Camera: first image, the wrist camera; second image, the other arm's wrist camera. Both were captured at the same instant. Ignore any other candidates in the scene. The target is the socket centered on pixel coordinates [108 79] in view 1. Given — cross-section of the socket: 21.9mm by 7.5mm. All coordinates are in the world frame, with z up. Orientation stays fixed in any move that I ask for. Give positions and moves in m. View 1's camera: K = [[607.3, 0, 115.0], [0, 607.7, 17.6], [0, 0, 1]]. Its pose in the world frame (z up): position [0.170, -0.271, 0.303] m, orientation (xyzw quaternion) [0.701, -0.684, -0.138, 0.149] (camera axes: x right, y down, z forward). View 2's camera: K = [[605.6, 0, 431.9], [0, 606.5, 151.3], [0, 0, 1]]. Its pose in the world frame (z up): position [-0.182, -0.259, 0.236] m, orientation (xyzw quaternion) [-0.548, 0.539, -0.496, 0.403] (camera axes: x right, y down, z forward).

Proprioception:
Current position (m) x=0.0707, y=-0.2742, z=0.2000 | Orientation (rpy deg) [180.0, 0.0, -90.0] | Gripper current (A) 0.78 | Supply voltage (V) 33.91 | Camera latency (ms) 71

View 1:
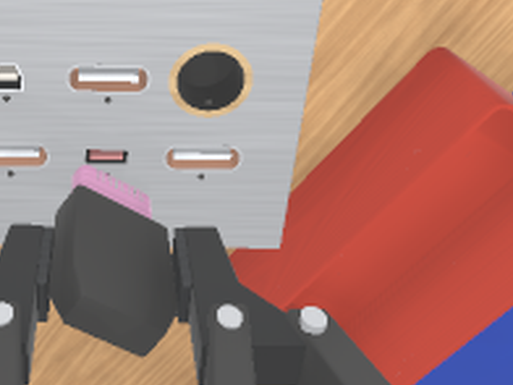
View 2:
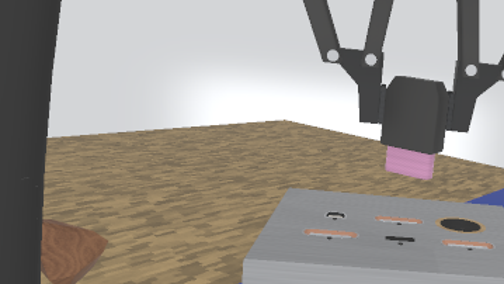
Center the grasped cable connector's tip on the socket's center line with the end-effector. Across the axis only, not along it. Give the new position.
x=0.0879, y=-0.2730, z=0.2000
